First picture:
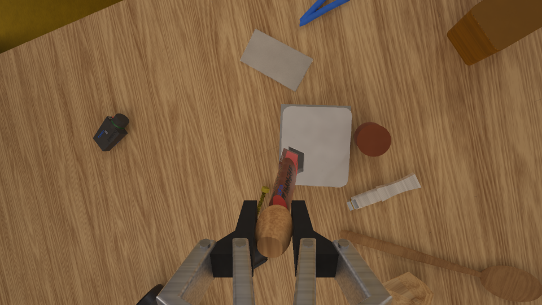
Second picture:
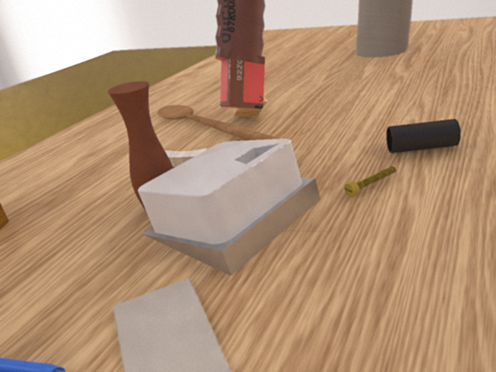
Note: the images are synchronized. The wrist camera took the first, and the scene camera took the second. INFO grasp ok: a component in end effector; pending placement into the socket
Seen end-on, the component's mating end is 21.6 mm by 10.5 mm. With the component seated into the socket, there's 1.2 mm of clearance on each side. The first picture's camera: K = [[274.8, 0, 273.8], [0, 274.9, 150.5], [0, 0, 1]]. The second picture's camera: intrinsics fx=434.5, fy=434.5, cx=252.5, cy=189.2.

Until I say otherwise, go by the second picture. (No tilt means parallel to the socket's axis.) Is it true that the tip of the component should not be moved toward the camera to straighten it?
Yes
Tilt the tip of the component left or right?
Right
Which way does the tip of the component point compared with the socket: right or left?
Left
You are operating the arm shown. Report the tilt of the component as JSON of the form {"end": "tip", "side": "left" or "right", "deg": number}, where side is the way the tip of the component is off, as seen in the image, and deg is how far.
{"end": "tip", "side": "left", "deg": 19}
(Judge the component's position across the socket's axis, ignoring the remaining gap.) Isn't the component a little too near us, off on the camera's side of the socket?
Yes
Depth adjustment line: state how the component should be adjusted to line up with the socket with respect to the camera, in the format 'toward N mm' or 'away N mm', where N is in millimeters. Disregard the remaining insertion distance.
away 5.7 mm
